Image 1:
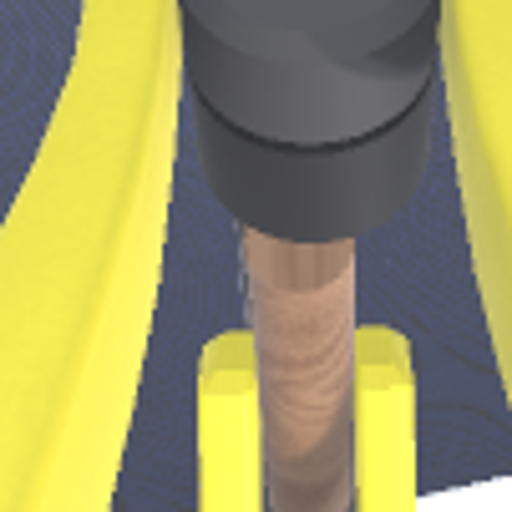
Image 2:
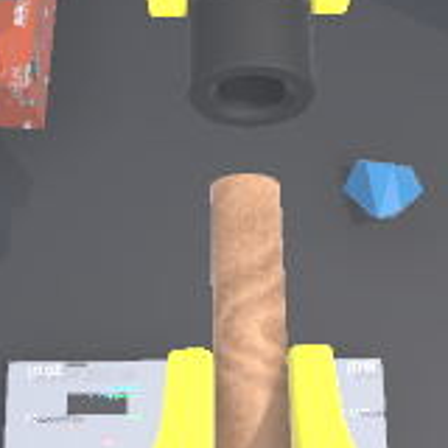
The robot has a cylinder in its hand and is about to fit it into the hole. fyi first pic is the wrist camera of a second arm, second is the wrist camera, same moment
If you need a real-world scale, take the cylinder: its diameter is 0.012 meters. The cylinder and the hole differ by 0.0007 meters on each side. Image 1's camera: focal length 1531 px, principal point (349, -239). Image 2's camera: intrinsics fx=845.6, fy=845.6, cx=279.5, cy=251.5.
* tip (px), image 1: (299, 239)
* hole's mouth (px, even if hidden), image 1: (313, 137)
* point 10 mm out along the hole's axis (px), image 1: (315, 188)
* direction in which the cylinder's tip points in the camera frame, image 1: [0.00, -0.70, -0.71]
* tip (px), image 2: (245, 188)
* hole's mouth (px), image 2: (252, 98)
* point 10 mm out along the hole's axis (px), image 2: (253, 148)
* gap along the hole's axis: 18.3 mm
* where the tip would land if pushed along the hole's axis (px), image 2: (242, 94)
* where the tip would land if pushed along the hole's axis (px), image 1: (296, 151)

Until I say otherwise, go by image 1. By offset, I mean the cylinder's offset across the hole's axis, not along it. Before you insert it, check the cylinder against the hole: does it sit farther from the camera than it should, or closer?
Closer

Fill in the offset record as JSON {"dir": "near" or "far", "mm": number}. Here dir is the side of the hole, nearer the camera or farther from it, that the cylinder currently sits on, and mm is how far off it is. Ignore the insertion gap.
{"dir": "near", "mm": 1.5}
